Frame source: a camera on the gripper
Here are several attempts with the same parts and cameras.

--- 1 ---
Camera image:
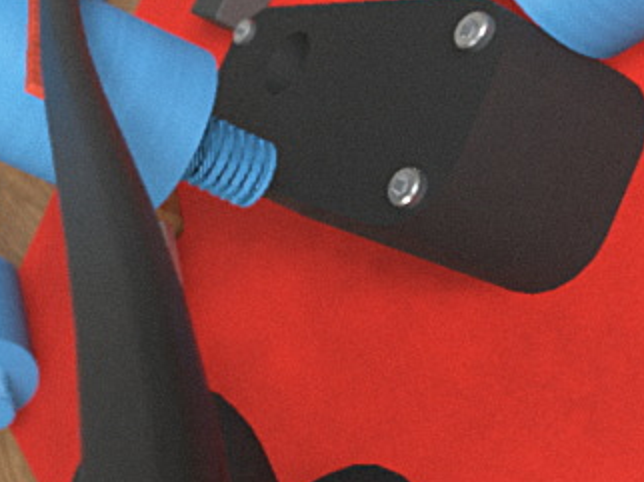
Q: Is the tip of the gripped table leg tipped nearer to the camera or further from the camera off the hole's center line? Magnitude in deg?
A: Nearer, 4°
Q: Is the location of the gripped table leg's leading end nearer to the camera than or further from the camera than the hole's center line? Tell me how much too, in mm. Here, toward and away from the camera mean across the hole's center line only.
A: Nearer, 25.2 mm
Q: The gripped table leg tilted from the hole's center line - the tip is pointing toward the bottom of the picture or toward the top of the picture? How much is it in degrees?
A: Up, 1°
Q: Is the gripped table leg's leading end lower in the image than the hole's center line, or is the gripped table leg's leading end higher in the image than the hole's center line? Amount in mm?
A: Lower, 16.9 mm
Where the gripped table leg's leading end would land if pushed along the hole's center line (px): [310, 200]

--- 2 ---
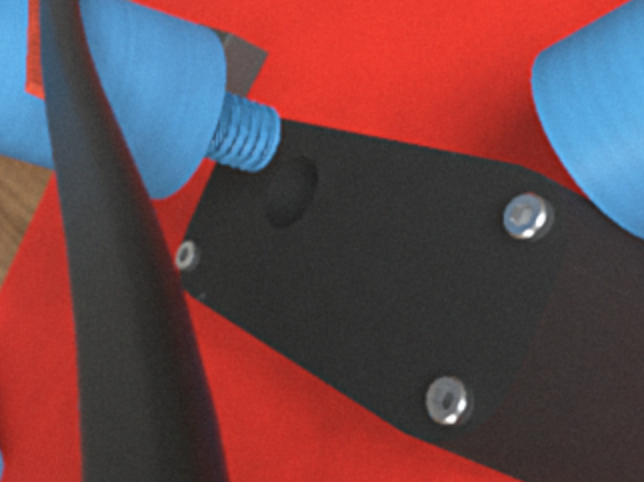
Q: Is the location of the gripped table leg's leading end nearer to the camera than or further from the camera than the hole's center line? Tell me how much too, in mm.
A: Nearer, 0.5 mm
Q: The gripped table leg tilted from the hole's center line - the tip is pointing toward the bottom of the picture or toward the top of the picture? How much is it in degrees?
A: Up, 8°
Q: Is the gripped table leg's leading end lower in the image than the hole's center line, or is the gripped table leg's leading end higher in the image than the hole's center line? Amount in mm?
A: Higher, 5.0 mm
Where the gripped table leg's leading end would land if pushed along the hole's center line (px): [307, 162]

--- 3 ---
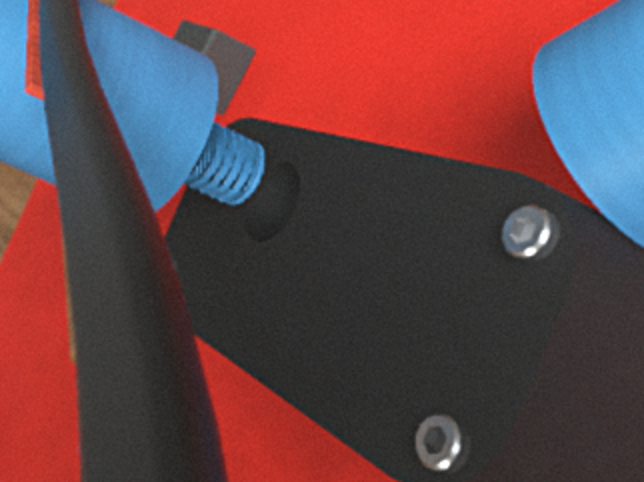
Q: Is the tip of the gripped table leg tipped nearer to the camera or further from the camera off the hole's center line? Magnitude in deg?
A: 0°
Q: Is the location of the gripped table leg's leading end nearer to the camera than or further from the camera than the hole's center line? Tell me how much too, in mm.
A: Further, 8.8 mm
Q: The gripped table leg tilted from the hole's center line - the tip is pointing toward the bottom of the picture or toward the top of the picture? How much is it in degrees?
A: Down, 1°
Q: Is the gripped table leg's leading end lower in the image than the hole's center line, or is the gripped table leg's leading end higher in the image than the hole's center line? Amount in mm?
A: Higher, 1.8 mm
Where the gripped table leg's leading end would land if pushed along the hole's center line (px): [245, 174]

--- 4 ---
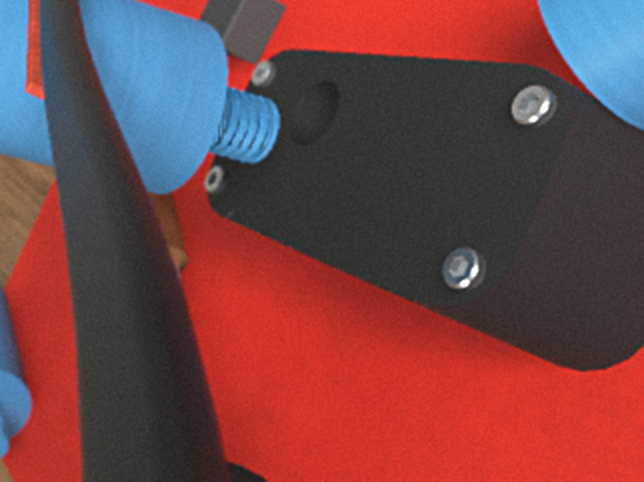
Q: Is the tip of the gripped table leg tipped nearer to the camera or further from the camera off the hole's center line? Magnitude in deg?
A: Further, 4°
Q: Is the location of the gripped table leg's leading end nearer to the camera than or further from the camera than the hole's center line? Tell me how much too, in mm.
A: Nearer, 10.6 mm
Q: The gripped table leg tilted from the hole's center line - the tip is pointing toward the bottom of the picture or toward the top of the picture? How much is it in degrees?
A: Up, 9°
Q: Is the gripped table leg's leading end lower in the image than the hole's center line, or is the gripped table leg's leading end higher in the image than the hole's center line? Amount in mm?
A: Lower, 6.1 mm
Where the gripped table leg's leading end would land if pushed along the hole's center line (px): [330, 166]

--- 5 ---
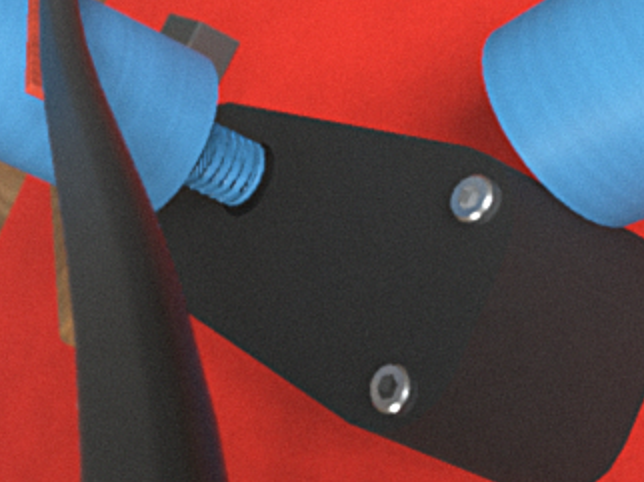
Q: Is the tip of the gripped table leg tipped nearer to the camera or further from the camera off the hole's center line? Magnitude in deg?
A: 0°
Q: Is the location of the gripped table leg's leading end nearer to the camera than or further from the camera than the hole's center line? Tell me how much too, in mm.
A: Further, 0.2 mm
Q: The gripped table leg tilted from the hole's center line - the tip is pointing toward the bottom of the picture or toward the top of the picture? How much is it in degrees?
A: 0°
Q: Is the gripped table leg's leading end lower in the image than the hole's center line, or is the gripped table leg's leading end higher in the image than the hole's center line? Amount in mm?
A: Higher, 0.4 mm
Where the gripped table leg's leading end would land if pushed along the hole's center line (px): [248, 176]

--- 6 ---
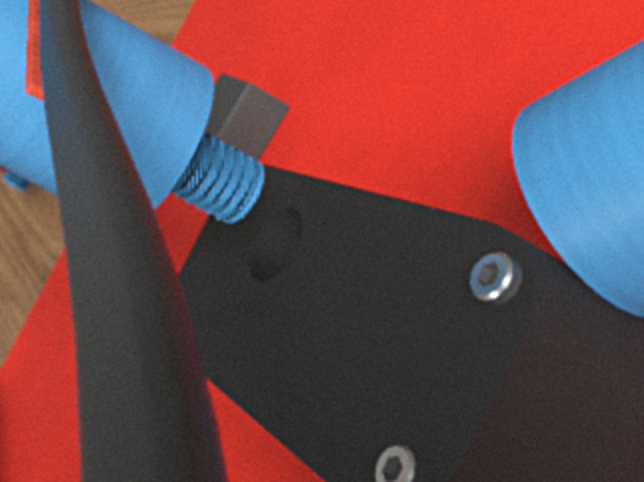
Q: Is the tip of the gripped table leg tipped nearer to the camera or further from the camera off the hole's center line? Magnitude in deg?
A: 0°
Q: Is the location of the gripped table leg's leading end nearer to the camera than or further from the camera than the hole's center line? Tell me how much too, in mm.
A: Further, 0.6 mm
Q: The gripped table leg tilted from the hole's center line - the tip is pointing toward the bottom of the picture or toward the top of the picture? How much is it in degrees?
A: 0°
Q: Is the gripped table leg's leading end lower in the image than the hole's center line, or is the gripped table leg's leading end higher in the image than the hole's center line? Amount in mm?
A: Higher, 4.1 mm
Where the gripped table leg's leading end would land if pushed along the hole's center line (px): [287, 217]

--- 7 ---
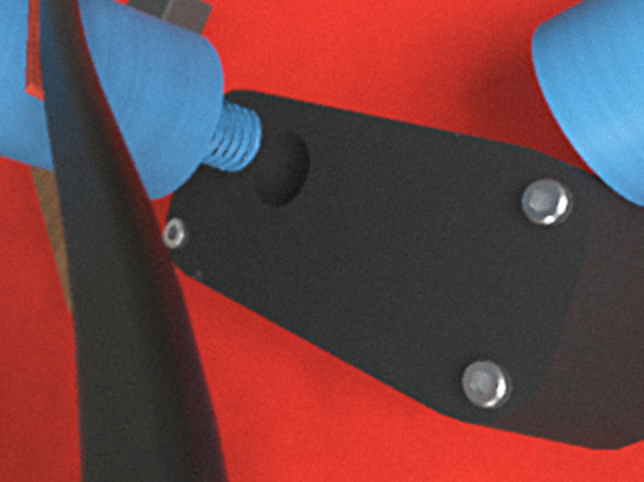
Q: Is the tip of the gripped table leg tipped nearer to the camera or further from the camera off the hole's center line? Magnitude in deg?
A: 0°
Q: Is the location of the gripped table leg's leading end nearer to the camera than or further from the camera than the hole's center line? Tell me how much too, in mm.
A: Further, 3.9 mm
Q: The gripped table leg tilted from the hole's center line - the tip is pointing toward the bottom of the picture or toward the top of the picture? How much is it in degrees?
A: 0°
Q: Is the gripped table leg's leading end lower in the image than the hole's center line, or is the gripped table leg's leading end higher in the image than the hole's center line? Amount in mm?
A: Higher, 2.0 mm
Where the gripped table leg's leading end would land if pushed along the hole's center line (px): [268, 150]
